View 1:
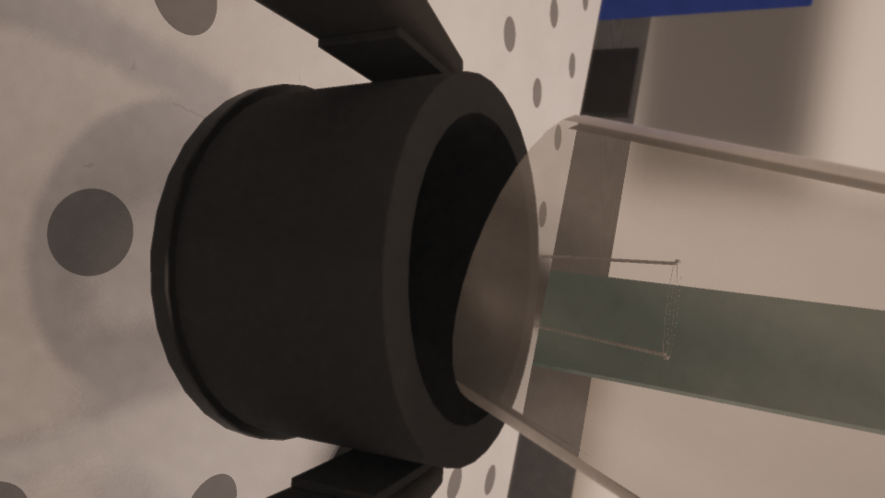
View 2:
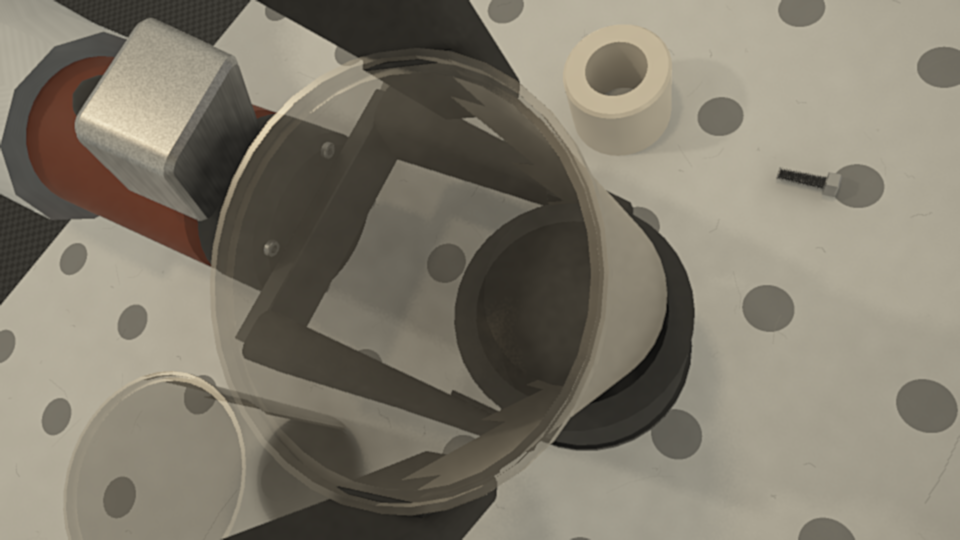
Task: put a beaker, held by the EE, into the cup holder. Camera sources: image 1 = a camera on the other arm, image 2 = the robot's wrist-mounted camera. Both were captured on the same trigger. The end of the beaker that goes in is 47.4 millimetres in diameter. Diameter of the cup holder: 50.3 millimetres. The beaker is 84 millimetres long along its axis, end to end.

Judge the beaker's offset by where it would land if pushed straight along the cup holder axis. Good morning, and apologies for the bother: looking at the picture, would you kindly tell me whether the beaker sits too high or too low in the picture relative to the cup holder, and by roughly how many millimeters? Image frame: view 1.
Too high, by 1.1 mm

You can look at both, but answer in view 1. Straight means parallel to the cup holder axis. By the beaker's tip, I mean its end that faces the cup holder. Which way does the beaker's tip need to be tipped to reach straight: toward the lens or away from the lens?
Toward the lens, by 4°.

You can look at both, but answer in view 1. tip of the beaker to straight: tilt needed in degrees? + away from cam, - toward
-4°

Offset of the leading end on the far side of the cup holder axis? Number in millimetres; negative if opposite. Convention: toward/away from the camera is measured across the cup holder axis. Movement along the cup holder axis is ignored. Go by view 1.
0.5

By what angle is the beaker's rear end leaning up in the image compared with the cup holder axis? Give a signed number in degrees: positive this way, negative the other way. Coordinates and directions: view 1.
-19
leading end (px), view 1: (539, 264)
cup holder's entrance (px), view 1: (483, 268)
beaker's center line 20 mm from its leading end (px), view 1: (664, 314)
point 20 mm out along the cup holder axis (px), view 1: (607, 273)
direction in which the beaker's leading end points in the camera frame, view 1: [-0.80, -0.34, 0.49]
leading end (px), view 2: (568, 294)
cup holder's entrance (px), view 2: (569, 308)
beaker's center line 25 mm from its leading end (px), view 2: (534, 291)
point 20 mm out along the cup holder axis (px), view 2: (559, 283)
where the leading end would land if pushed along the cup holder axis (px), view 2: (572, 305)
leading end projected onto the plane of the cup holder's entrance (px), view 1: (484, 262)

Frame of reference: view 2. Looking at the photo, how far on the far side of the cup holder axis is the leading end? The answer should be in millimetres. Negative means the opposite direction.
0.5
